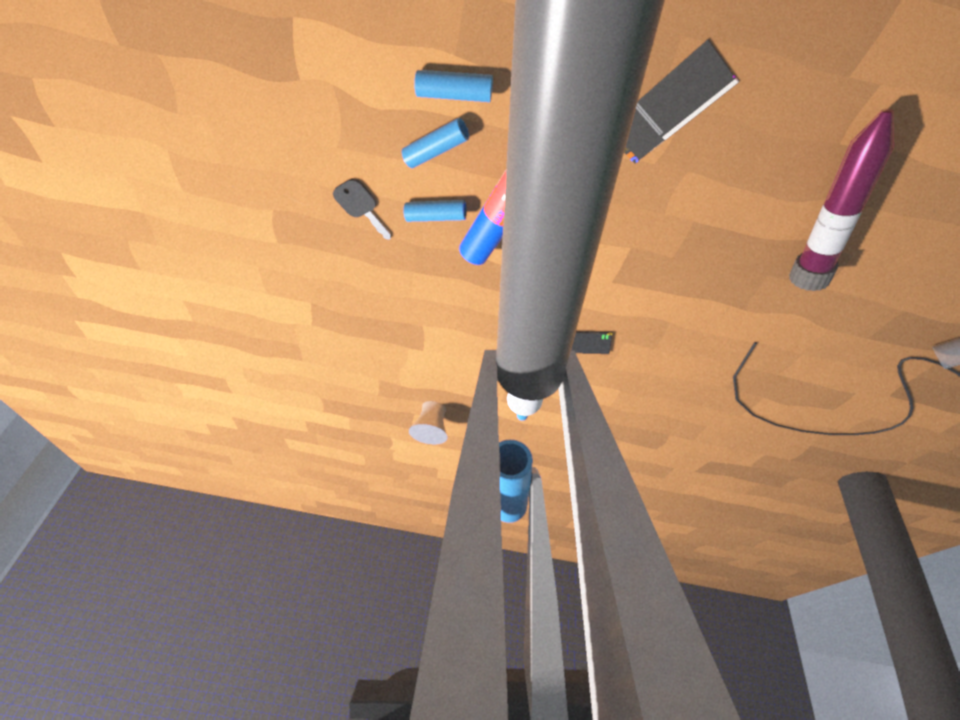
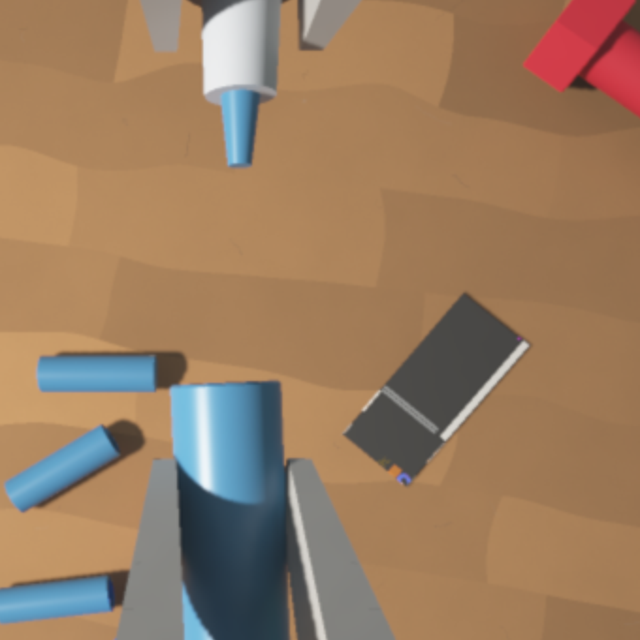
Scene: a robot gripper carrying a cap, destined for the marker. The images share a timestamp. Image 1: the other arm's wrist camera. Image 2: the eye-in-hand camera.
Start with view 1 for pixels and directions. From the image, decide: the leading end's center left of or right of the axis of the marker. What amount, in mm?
1.4 mm left
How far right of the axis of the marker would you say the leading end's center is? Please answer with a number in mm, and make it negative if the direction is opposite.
-1.4
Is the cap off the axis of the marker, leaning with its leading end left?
Yes
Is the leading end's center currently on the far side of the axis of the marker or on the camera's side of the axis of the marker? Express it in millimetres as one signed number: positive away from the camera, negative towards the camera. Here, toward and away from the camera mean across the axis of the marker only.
-1.1
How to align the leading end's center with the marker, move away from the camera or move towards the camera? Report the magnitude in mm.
1.1 mm away
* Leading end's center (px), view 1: (510, 459)
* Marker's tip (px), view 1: (522, 415)
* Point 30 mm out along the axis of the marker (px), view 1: (514, 464)
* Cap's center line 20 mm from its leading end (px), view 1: (510, 484)
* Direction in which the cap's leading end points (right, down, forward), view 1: [-0.04, -0.57, -0.82]
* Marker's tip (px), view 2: (240, 165)
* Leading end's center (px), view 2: (225, 382)
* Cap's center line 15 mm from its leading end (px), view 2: (230, 514)
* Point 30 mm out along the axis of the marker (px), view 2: (238, 434)
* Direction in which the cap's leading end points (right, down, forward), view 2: [-0.05, -0.99, -0.09]
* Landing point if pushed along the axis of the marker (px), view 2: (226, 163)
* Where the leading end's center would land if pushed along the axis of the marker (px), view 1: (516, 418)
